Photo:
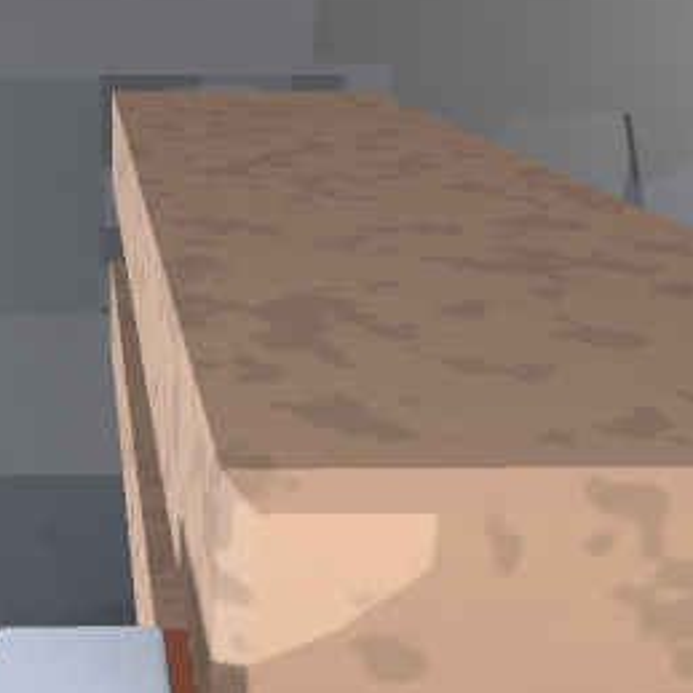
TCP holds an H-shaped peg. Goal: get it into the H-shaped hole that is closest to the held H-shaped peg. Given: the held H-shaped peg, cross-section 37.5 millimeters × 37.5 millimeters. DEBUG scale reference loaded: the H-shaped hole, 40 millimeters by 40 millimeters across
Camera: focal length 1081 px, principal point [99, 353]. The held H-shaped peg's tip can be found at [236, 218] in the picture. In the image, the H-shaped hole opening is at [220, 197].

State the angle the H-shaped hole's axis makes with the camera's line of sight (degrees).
13.9
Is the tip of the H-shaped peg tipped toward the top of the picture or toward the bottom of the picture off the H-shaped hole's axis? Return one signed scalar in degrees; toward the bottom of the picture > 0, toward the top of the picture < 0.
0.0
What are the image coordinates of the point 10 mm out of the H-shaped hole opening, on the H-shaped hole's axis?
[228, 210]
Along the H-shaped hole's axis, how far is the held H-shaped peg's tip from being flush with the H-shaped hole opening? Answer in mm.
Hard to tell from nearly end-on: probably 8 to 27 mm. A side view would settle it.
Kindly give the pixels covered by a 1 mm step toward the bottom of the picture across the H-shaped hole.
5.9
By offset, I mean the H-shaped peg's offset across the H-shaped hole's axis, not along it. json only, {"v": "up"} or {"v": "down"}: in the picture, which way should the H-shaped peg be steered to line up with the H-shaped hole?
{"v": "down"}
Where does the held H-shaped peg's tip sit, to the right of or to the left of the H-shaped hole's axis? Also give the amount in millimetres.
0 mm
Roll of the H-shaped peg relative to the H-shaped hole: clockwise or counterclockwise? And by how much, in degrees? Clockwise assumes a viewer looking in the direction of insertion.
0.0°
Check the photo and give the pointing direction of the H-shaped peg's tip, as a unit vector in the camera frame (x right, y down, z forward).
[-0.02, -0.34, 0.94]
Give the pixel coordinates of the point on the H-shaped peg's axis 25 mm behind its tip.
[264, 262]
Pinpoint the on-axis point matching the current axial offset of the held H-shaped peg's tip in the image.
[237, 225]
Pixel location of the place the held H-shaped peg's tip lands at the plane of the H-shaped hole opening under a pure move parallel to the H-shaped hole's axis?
[219, 191]
